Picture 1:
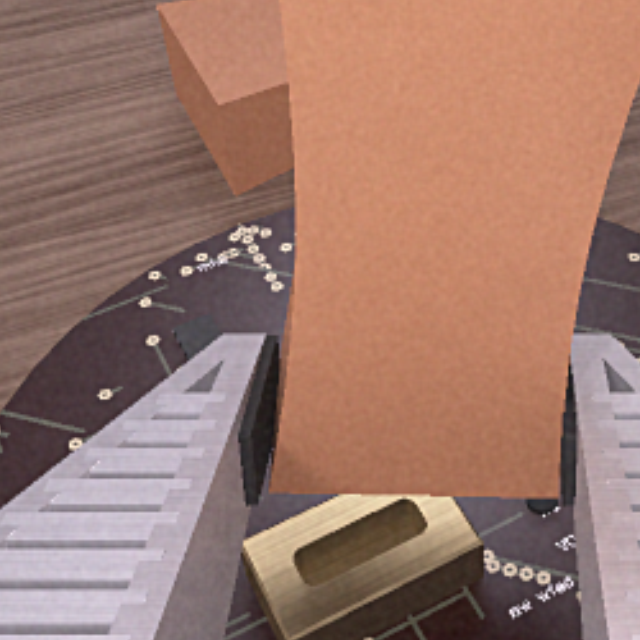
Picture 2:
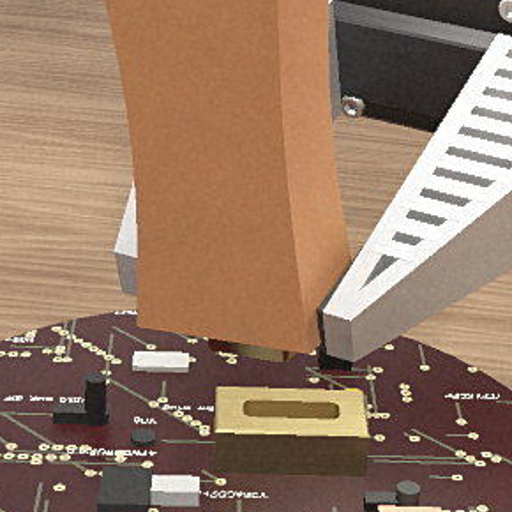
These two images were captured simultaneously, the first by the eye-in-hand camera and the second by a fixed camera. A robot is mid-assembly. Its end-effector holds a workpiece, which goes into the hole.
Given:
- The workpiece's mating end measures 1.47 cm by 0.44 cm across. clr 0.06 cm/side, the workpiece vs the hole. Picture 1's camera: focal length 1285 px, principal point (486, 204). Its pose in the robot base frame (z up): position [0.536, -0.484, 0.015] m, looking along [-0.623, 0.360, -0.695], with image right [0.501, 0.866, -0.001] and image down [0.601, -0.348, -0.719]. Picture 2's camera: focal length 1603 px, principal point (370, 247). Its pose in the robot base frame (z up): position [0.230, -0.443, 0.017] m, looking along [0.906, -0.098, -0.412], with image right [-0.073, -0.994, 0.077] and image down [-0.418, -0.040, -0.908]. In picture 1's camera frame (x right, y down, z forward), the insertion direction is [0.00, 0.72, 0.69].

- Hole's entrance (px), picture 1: (360, 541)
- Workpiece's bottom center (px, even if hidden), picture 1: (409, 463)
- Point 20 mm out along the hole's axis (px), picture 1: (347, 439)
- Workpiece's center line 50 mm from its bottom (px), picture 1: (449, 105)
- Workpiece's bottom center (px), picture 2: (252, 350)
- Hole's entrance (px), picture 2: (291, 409)
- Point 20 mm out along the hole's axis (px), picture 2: (298, 300)
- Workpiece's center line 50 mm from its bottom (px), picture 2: (224, 55)
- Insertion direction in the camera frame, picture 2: [-0.08, 0.91, 0.41]
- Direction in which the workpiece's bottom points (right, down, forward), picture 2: [0.05, 0.90, 0.42]
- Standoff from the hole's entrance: 10.7 mm
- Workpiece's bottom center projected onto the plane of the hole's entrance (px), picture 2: (249, 407)
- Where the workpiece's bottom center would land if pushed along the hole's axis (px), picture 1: (413, 515)
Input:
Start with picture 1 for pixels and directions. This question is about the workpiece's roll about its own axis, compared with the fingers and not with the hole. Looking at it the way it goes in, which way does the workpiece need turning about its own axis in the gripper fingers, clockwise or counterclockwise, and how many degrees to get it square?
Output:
3° clockwise
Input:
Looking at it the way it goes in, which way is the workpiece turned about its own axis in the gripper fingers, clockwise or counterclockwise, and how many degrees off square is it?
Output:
3° counterclockwise
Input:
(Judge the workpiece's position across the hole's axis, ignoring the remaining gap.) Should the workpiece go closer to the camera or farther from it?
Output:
Closer
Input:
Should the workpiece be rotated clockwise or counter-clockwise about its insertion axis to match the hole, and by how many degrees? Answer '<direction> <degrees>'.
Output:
counter-clockwise 27
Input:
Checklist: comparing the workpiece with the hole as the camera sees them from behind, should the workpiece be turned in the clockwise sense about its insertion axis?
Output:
No
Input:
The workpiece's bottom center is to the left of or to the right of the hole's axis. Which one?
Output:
Right
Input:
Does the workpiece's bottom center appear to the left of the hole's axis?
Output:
No
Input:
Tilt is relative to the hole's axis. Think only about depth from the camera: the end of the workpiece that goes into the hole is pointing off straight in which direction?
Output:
Toward the camera
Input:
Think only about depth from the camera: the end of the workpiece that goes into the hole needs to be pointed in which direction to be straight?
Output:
Away from the camera
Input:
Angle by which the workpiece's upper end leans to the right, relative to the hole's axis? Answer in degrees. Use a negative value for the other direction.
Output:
+7
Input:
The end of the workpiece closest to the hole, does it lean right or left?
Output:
It leans left.
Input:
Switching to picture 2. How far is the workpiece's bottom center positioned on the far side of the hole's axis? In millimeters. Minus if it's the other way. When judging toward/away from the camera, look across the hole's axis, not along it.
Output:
-0.2
